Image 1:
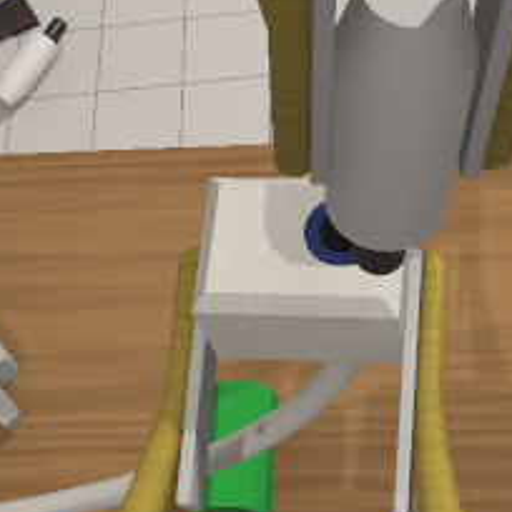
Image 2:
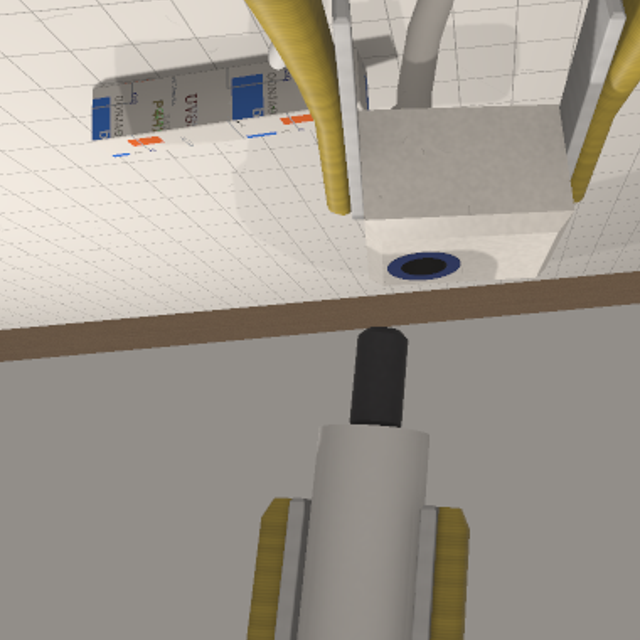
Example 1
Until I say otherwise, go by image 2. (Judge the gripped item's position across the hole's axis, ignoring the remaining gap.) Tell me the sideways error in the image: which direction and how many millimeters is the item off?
Left, 5.2 mm

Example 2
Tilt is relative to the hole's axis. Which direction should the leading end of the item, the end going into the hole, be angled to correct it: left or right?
left

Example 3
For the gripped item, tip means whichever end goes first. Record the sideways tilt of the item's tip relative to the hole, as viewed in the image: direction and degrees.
Right, 9°

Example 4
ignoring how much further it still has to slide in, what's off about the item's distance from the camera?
it's too close

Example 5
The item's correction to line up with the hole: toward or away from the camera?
Away

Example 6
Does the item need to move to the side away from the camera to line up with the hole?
Yes

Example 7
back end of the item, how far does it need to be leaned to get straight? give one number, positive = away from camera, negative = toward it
-3°

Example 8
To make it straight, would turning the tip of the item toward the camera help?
No
